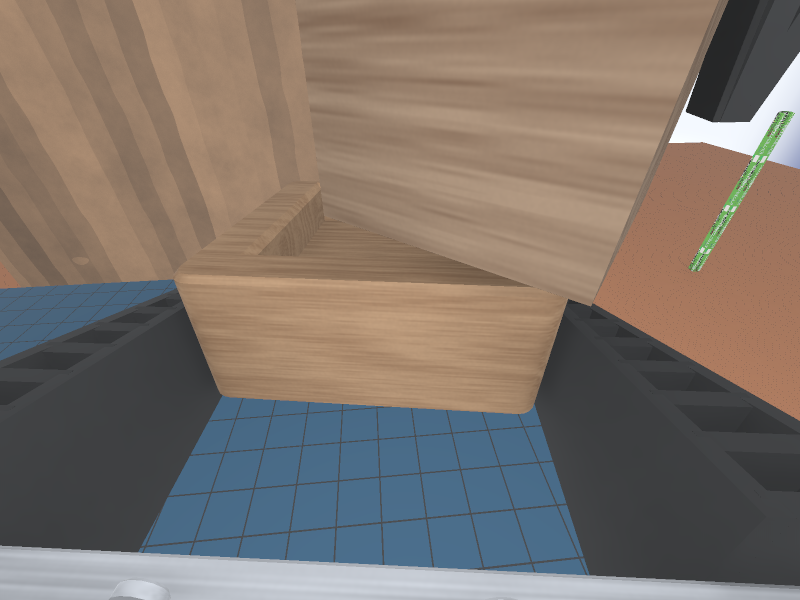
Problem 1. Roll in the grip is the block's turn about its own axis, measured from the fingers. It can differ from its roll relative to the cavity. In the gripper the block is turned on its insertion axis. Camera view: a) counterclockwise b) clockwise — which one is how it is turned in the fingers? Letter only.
b

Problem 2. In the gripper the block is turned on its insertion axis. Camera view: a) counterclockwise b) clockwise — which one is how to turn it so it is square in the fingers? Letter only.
a

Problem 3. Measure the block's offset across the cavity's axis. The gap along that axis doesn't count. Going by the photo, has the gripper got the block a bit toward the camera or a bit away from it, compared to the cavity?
A bit toward the camera, 12.3 mm.

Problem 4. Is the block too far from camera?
No

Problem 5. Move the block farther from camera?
Yes

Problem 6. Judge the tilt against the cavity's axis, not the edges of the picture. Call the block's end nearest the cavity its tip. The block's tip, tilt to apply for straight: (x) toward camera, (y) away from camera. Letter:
x

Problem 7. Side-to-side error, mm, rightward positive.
25.4 mm

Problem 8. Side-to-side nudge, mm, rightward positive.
-25.4 mm

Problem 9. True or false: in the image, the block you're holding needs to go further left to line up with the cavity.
True

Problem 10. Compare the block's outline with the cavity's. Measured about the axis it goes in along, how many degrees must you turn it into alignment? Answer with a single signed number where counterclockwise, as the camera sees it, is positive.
+33 degrees

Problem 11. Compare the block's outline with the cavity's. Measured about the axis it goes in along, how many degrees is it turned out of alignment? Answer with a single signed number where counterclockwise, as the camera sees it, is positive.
-33 degrees
